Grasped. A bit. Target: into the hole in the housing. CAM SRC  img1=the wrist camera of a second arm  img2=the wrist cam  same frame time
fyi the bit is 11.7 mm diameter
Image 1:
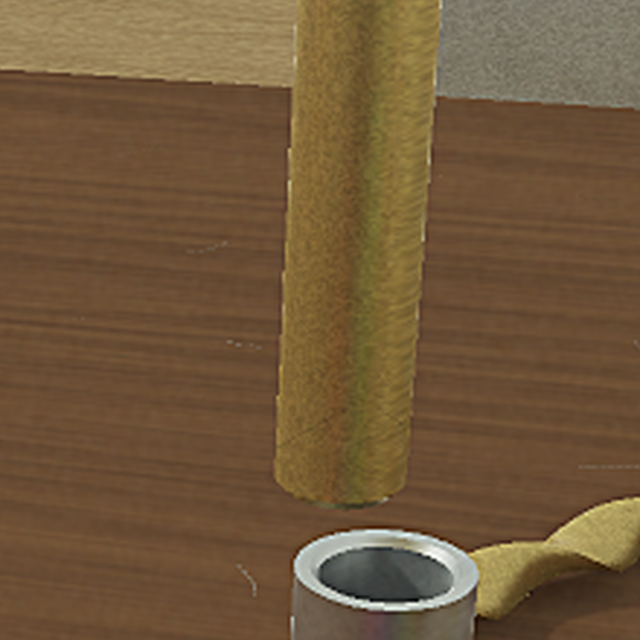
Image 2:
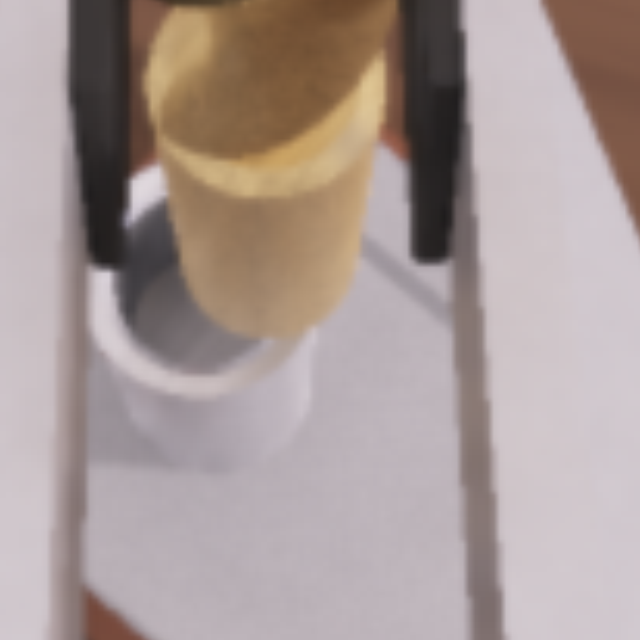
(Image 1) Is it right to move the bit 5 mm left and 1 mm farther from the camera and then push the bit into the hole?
No. That move goes the wrong way. Shift the bit 5 mm right and 1 mm farther from the camera. Then slide it straight in.
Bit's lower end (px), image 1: (339, 488)
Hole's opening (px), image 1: (386, 568)
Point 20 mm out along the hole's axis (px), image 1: (400, 366)
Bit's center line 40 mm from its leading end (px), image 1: (366, 48)
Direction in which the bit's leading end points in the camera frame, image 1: [0.02, 0.88, 0.47]
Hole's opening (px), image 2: (200, 275)
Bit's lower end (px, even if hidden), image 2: (269, 254)
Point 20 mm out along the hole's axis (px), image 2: (192, 227)
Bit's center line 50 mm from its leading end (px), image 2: (266, 97)
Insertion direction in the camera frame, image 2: [0.01, 0.30, 0.95]
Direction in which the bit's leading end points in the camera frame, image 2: [0.01, 0.30, 0.95]
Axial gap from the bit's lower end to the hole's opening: 8 mm
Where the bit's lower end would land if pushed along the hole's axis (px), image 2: (269, 273)
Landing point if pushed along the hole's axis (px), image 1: (334, 570)
